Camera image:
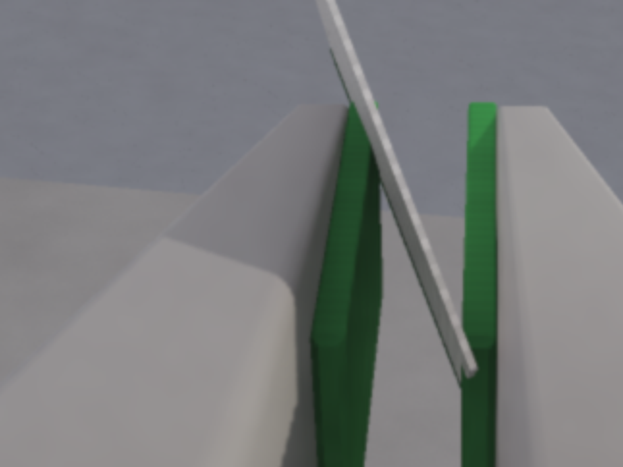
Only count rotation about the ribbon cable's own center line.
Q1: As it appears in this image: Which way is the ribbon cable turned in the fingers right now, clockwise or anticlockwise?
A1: Anticlockwise
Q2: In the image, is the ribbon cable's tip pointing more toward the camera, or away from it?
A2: Away
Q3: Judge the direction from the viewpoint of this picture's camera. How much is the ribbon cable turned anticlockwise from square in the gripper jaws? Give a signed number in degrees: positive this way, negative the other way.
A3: +22
